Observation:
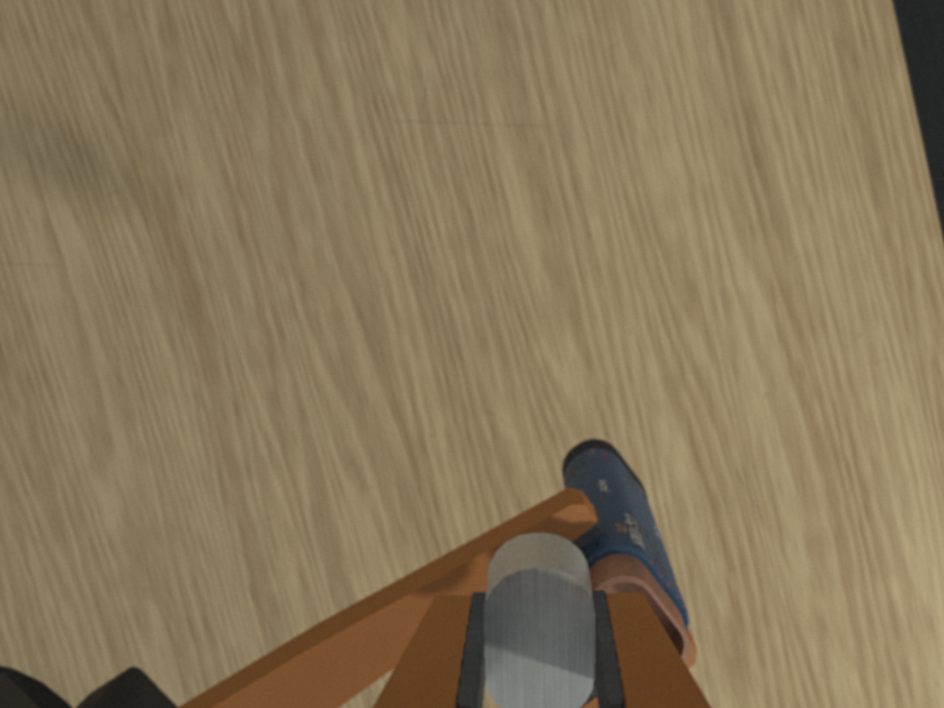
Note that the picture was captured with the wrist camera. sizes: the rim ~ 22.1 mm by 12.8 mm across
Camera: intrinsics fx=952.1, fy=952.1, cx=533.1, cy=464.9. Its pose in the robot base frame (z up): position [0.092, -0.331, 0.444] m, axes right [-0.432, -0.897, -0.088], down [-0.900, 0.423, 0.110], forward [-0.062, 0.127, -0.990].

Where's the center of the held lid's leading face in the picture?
(539, 604)
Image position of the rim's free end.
(638, 629)
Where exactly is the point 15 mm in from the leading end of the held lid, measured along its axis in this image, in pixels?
(539, 645)
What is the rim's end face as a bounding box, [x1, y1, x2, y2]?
[586, 576, 689, 680]
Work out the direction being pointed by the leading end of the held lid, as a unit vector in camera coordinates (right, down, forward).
[0.00, -0.29, 0.96]
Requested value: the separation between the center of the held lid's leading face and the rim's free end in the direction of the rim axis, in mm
2 mm
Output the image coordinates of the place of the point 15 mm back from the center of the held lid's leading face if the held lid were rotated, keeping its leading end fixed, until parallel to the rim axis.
(539, 645)
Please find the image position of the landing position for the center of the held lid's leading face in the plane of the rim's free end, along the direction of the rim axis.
(538, 599)
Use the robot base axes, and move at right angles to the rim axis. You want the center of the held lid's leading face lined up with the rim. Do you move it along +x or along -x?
-x
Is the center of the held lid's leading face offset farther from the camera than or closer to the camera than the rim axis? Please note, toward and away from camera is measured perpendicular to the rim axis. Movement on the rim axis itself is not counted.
closer
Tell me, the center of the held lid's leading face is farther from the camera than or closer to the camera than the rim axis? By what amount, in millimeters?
closer, 8 mm
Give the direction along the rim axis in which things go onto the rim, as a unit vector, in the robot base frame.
[0.20, 0.00, -0.98]
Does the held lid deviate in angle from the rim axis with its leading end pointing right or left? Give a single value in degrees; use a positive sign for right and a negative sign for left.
0
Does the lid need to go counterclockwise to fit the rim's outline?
Yes
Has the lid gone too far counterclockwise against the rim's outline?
No
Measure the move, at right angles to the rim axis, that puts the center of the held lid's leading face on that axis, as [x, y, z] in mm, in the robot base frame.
[-12.7, -13.3, -2.6]
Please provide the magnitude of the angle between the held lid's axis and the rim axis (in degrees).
0°
